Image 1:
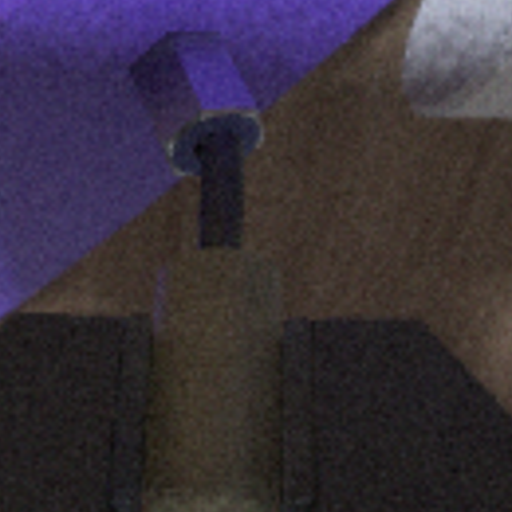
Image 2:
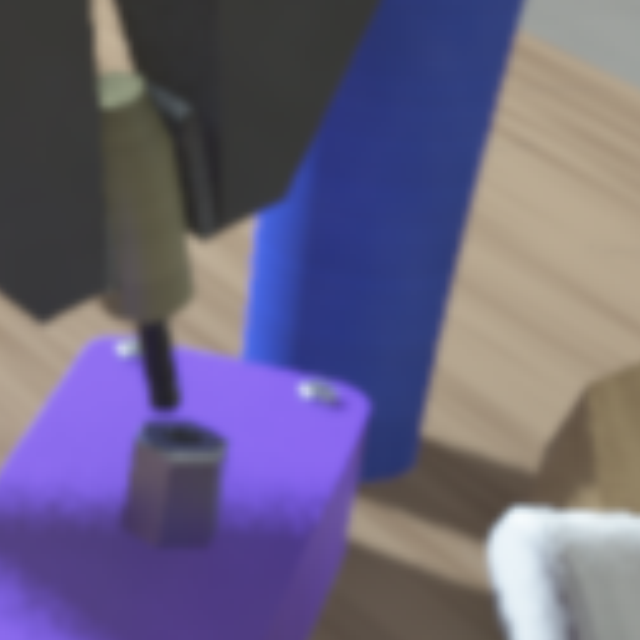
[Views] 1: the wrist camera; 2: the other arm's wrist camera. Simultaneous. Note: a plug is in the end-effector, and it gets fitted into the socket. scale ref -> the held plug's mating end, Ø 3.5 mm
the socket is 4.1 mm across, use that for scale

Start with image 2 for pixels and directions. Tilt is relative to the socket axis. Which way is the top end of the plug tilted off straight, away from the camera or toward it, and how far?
Toward the camera, 15 degrees
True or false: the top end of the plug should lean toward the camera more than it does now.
False
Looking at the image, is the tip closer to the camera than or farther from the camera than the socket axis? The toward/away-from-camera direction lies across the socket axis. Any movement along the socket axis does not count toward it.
farther
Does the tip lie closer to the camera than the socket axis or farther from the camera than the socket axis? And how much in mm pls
farther, 2.3 mm
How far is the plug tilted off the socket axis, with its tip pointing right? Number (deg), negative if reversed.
+14
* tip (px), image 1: [223, 138]
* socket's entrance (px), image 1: [215, 145]
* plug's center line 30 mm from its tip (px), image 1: [212, 465]
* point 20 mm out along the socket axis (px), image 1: [301, 327]
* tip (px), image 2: [167, 407]
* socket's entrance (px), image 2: [182, 436]
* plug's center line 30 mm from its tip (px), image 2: [122, 158]
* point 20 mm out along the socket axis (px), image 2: [209, 250]
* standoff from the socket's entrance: 1.8 mm
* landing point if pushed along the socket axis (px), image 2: [164, 423]
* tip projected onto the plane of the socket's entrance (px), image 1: [216, 123]
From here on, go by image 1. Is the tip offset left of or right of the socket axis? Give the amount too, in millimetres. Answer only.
right, 0.8 mm
